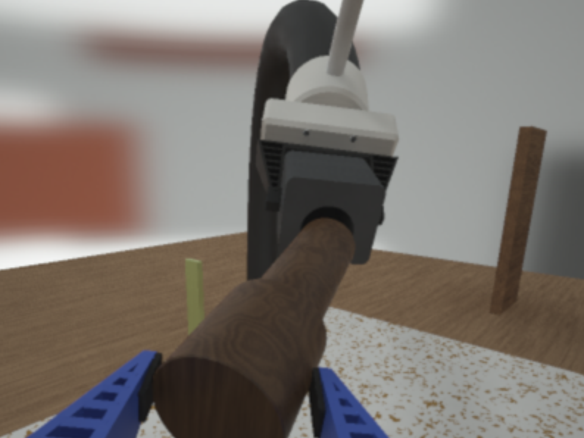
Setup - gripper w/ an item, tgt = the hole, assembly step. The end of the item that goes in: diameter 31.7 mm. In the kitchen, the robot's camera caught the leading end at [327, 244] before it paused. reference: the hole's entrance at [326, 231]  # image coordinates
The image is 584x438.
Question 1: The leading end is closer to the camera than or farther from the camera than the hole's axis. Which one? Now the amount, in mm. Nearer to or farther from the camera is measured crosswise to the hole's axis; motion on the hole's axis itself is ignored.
Closer, 1.8 mm
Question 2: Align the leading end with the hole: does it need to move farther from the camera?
Yes
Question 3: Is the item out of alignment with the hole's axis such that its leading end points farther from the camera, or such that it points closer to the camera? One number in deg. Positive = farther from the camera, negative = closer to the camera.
+9
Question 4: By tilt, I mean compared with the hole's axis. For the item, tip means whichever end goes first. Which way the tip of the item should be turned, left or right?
It should be turned to the left.
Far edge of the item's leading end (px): [331, 266]
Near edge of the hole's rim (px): [320, 207]
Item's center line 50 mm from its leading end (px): [301, 283]
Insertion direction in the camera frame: [0.04, -0.51, 0.86]
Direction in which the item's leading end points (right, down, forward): [0.37, -0.44, 0.82]
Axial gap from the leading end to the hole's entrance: 20.5 mm
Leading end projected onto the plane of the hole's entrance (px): [323, 229]
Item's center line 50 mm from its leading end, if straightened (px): [338, 291]
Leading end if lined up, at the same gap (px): [330, 246]
